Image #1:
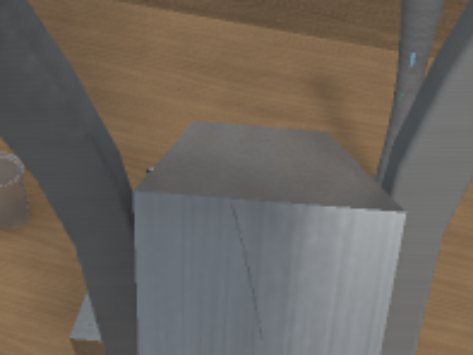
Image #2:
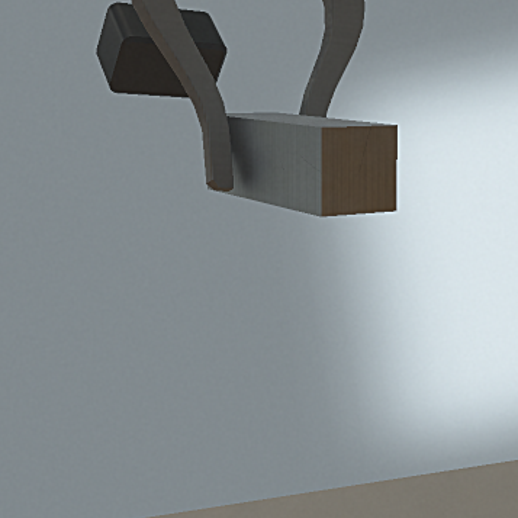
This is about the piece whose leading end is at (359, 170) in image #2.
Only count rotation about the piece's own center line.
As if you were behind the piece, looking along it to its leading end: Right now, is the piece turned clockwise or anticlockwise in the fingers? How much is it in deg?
clockwise, 6°
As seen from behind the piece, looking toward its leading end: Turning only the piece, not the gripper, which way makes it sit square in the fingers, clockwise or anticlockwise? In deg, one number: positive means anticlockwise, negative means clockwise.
6
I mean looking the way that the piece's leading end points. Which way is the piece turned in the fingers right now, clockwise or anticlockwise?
clockwise
